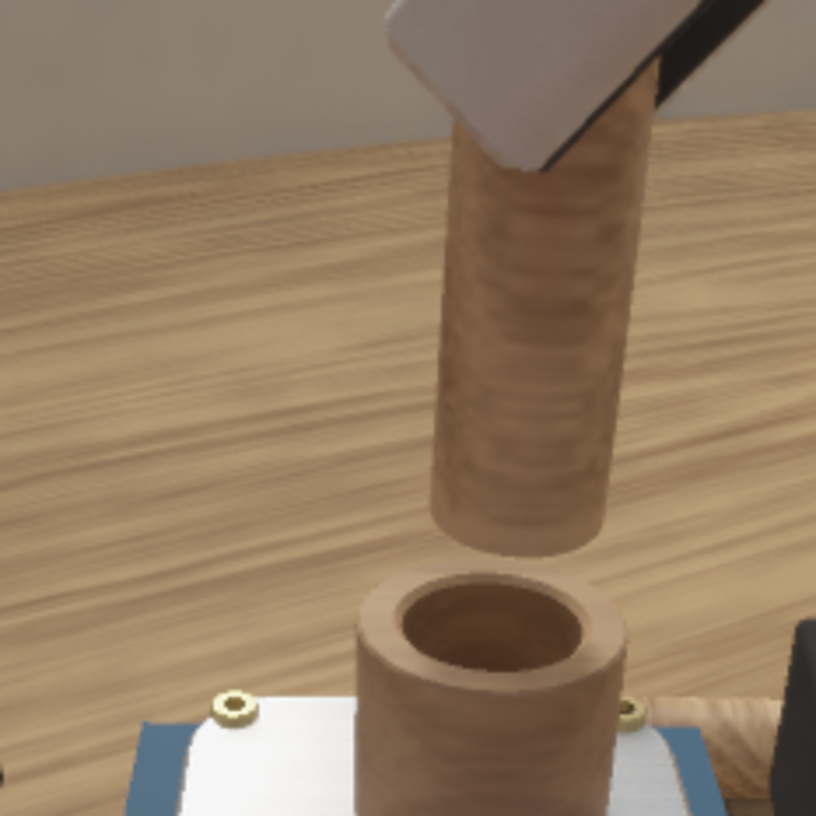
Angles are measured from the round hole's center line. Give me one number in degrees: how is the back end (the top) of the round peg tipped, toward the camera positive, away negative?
+5.4°
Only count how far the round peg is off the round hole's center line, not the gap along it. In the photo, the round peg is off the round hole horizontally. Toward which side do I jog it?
The left side
